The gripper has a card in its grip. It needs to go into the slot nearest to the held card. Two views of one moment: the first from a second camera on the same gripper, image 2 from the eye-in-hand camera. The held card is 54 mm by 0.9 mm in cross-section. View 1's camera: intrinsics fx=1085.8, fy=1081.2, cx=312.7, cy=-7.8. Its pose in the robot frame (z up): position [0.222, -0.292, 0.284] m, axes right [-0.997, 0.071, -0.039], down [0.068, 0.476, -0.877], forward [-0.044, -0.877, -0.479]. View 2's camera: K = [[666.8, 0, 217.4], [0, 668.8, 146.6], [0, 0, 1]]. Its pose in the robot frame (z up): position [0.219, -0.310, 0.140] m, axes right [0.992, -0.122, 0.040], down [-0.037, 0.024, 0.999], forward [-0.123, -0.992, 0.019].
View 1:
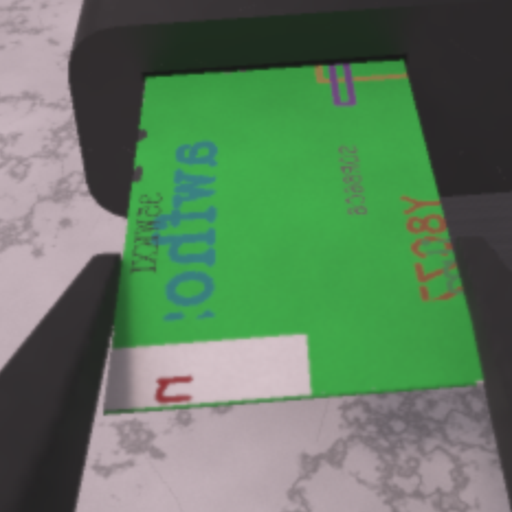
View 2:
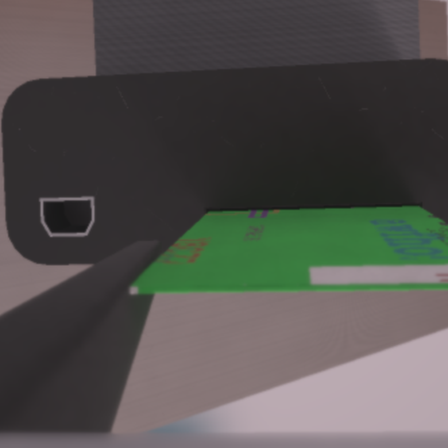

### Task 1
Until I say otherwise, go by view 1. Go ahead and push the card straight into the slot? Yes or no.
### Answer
Yes. It's lined up and straight, so guide it straight in.
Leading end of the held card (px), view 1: (275, 70)
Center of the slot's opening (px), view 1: (276, 69)
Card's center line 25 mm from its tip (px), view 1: (279, 141)
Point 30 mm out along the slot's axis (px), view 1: (282, 155)
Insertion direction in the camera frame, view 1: [-0.07, -0.48, 0.88]
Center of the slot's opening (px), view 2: (311, 210)
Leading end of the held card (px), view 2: (311, 210)
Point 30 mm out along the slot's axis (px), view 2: (313, 227)
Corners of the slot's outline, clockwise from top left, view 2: (206, 209), (419, 203), (419, 212), (207, 217)
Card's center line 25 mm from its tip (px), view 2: (314, 224)
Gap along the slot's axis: 0.3 mm
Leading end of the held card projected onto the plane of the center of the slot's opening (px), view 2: (311, 210)
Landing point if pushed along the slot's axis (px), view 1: (275, 69)
